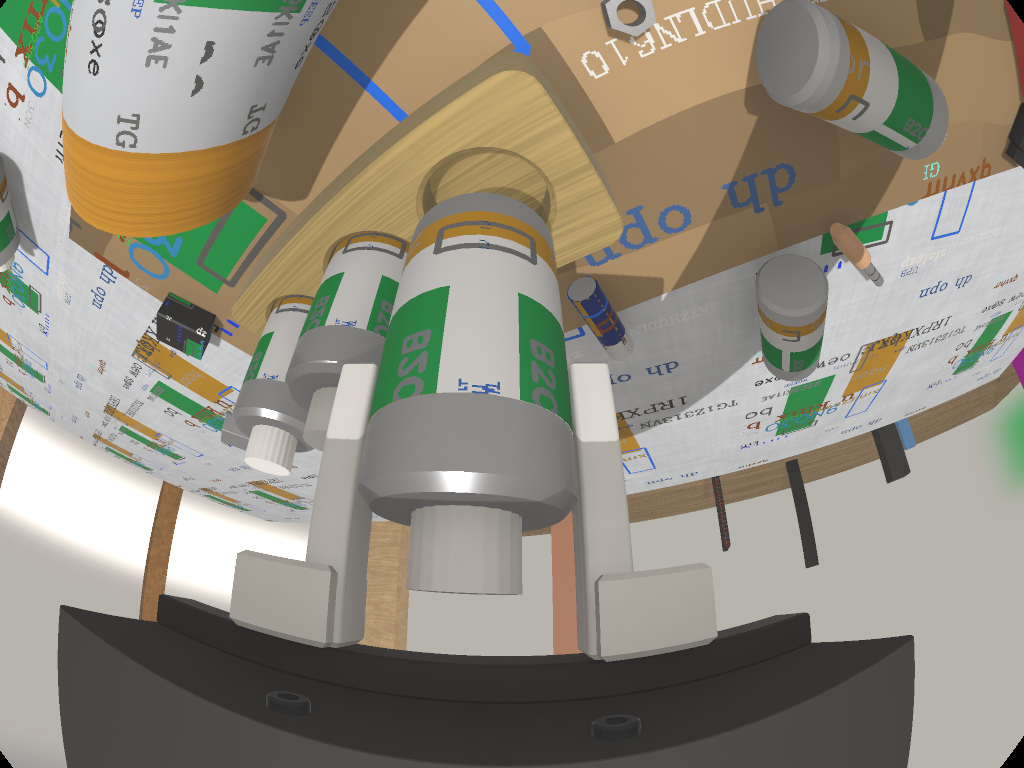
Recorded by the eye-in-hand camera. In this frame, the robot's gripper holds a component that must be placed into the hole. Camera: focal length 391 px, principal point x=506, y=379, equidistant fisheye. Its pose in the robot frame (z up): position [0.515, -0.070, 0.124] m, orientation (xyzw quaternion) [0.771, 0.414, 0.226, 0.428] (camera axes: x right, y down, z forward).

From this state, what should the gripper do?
It's lined up and straight, so guide it straight in.
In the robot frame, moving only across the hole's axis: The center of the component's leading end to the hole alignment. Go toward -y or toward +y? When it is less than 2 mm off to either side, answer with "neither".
neither
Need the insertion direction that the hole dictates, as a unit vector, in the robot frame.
[0.00, 0.00, -1.00]
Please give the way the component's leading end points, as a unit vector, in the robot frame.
[0.00, 0.00, -1.00]
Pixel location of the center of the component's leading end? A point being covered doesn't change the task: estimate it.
x=482, y=248
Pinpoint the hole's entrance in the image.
x=485, y=210
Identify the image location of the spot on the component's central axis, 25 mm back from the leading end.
x=477, y=324
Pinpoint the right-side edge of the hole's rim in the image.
x=550, y=216
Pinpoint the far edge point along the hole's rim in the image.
x=482, y=258
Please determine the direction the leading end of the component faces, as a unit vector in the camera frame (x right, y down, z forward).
[0.01, -0.85, 0.53]
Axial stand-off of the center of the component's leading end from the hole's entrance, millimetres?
18.5 mm
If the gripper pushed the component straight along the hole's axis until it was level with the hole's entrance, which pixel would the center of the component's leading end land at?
x=485, y=208
